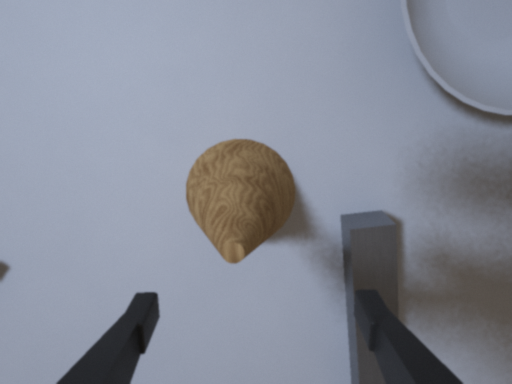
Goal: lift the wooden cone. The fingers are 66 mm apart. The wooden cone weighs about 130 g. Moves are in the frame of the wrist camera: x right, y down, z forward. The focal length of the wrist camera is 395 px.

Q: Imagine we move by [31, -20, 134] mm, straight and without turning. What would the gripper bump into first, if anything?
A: The wooden cone

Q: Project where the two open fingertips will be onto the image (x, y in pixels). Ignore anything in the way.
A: [252, 218] and [350, 217]

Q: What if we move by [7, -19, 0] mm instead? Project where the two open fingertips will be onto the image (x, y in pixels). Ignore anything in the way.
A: [180, 249] and [375, 246]

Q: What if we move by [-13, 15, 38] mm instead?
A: [151, 314] and [303, 312]

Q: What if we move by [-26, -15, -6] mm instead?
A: [72, 263] and [277, 260]

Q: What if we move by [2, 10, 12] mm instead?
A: [171, 323] and [350, 321]

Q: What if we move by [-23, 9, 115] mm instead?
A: [167, 266] and [272, 265]

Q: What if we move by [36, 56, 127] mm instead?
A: [261, 334] and [361, 333]
